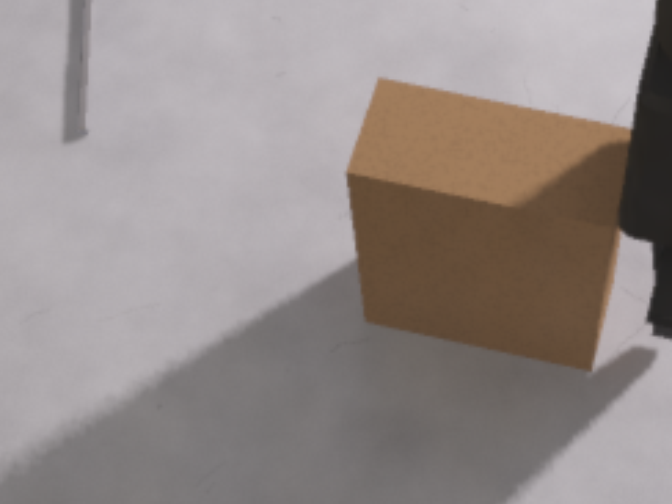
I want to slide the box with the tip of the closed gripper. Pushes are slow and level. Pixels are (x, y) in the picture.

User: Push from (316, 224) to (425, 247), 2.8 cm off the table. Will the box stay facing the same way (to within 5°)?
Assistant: Yes.
